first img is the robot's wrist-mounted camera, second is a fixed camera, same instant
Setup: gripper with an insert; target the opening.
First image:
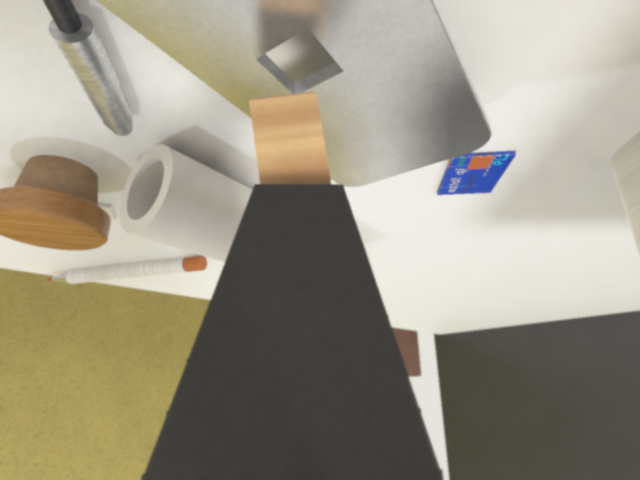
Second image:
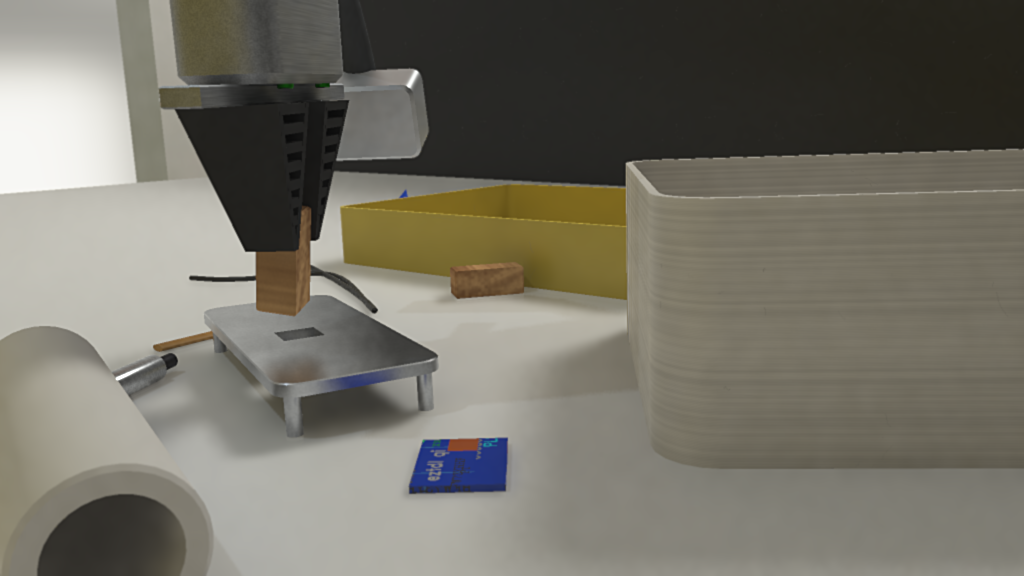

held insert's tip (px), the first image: (283, 110)
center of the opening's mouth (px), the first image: (300, 65)
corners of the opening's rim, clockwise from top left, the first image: (255, 59), (308, 28), (344, 71), (294, 95)
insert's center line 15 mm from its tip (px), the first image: (293, 172)
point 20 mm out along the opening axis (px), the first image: (300, 139)
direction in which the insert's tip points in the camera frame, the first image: [-0.15, -0.97, 0.17]
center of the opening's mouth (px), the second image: (299, 333)
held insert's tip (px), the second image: (283, 306)
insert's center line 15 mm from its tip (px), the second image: (283, 267)
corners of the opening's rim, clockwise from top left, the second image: (273, 332), (313, 327), (325, 335), (284, 341)
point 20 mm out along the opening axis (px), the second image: (294, 278)
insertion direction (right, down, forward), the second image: [0.03, 0.98, 0.20]
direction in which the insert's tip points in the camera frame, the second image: [-0.09, 0.92, 0.38]
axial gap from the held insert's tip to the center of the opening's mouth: 10.4 mm
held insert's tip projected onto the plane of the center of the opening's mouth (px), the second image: (286, 335)
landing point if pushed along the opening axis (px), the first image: (284, 73)
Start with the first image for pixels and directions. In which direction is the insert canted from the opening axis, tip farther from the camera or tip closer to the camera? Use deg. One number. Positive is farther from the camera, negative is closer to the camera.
-10
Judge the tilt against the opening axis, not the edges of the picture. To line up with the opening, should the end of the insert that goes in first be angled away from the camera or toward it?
away
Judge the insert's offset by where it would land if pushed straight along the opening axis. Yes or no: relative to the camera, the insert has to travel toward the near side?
Yes
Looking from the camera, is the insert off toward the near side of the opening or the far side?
Far side
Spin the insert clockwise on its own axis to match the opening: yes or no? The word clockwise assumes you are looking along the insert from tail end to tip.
no
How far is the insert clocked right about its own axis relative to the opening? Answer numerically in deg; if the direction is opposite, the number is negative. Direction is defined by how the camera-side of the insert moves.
36
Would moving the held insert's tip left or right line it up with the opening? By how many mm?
right, 3.7 mm
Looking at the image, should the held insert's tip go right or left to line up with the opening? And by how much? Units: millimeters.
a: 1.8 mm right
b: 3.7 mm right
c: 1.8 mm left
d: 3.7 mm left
b
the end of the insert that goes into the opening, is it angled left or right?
left
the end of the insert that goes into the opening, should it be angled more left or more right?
right
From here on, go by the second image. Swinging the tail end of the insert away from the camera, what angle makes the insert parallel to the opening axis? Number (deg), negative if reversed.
13
